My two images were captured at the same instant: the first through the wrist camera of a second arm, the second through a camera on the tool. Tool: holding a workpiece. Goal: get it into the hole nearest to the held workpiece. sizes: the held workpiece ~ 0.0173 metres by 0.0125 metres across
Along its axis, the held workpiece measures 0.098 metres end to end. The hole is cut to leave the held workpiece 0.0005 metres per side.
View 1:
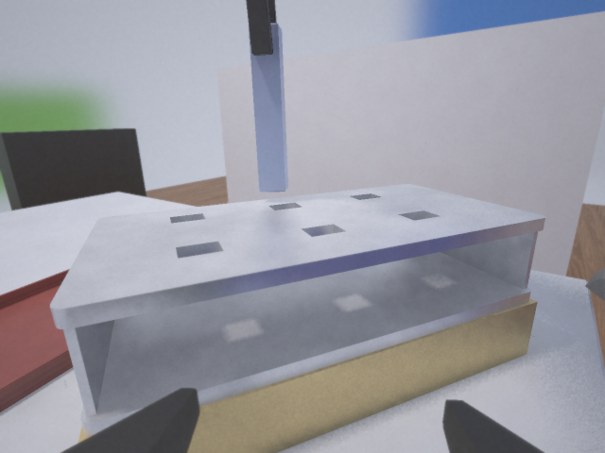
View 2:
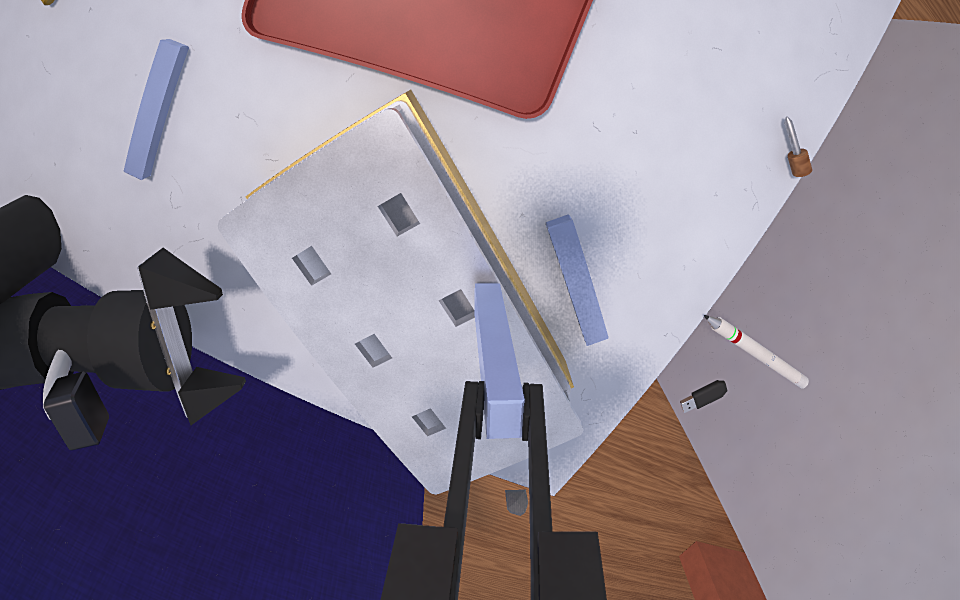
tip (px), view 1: (274, 190)
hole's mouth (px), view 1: (285, 206)
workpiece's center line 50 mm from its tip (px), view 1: (270, 111)
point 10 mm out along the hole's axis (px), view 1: (284, 190)
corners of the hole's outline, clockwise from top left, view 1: (268, 205), (294, 202), (302, 207), (274, 210)
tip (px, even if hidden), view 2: (486, 298)
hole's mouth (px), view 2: (458, 308)
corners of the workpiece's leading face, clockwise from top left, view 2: (476, 284), (497, 284), (497, 311), (476, 311)
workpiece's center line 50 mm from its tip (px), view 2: (494, 349)
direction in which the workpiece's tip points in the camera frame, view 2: [-0.06, -0.43, 0.90]
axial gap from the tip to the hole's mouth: 7 mm
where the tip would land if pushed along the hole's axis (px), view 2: (486, 291)
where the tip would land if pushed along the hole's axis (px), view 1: (274, 201)

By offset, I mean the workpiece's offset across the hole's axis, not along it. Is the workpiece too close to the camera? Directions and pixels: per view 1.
No.

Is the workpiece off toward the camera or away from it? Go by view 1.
away

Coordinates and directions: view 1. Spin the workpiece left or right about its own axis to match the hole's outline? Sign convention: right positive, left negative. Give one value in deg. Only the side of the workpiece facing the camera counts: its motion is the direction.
29

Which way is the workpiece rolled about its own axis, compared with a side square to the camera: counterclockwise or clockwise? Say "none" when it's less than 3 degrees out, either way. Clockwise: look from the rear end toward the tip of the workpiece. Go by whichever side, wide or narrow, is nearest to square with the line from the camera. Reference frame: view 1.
clockwise

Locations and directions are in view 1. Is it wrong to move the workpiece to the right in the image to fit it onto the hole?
No

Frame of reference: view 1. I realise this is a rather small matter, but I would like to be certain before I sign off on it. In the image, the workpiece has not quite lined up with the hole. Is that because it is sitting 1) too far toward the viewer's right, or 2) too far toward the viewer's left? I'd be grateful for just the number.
2

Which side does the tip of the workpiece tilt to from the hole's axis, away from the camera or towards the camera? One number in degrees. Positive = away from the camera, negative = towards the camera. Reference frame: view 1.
-1
